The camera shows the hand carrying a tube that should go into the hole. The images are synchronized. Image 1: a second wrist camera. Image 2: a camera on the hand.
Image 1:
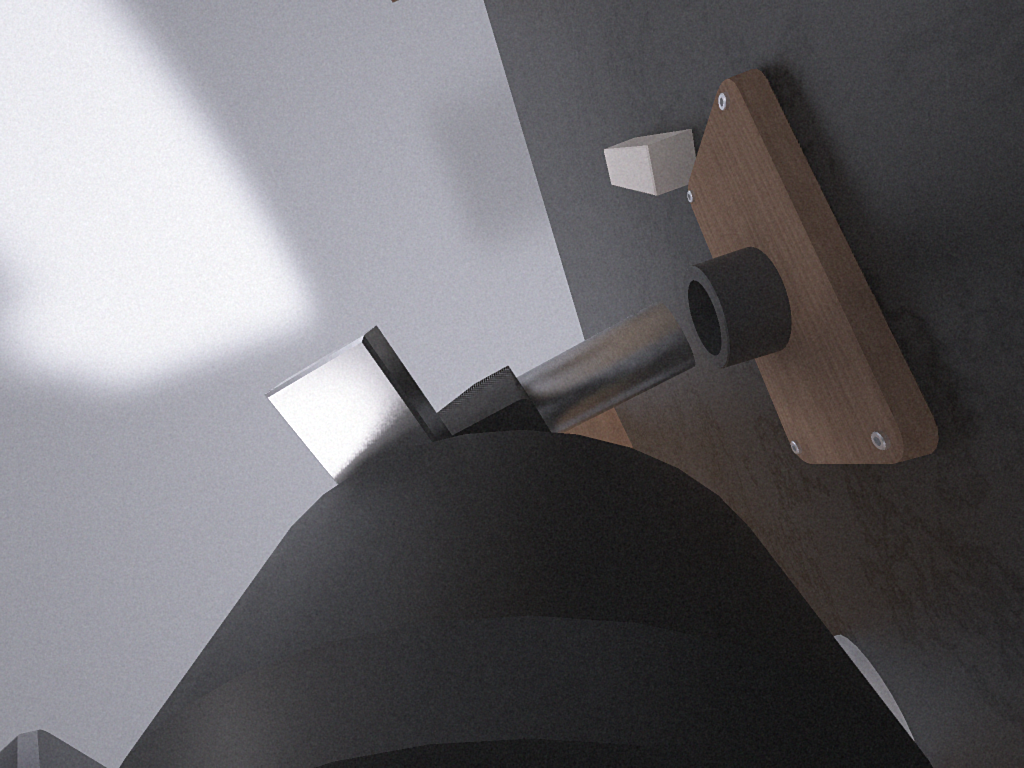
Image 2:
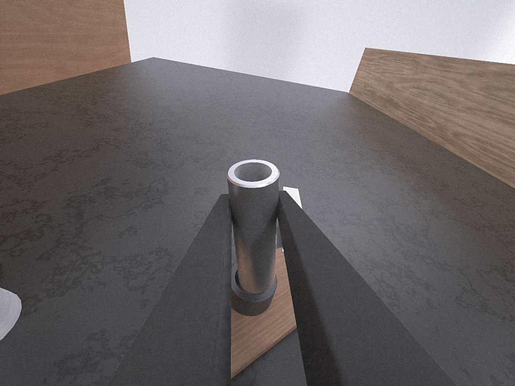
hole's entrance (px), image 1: (703, 318)
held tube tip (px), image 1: (675, 334)
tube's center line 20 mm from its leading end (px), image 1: (611, 367)
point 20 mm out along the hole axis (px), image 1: (636, 339)
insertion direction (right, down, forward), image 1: [0.94, -0.30, -0.13]
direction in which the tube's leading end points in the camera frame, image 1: [0.87, -0.47, -0.17]
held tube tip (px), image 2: (256, 276)
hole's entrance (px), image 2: (253, 277)
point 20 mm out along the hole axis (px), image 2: (258, 256)
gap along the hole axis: 10 mm
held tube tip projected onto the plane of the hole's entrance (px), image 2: (253, 286)
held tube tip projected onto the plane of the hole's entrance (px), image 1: (712, 322)
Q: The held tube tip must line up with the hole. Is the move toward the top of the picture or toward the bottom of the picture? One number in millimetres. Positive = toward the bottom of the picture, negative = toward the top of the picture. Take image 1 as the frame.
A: -2
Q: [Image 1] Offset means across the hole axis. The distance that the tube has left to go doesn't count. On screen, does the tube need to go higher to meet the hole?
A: Yes
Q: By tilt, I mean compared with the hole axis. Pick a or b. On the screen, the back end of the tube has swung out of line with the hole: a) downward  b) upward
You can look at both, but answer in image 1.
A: a
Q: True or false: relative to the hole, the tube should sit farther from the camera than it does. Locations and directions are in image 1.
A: True
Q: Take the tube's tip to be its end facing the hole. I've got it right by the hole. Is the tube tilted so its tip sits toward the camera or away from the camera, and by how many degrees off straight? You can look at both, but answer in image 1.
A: Tip toward the camera, 3°
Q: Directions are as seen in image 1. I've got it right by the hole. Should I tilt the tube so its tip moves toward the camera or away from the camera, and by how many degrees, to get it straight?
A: Tip away from the camera, 3°
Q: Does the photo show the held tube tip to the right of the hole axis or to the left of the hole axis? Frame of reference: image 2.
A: right
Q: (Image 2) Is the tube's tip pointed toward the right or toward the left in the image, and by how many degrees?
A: Toward the right, 10°
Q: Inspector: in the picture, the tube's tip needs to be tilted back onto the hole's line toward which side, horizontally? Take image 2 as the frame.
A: Left
